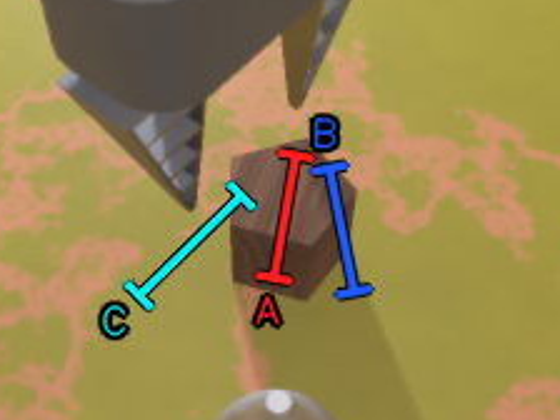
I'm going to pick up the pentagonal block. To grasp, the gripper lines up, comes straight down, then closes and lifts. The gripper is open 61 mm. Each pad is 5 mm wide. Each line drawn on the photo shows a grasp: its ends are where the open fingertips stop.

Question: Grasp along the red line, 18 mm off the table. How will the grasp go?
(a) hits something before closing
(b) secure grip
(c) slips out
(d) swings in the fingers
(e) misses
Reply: b
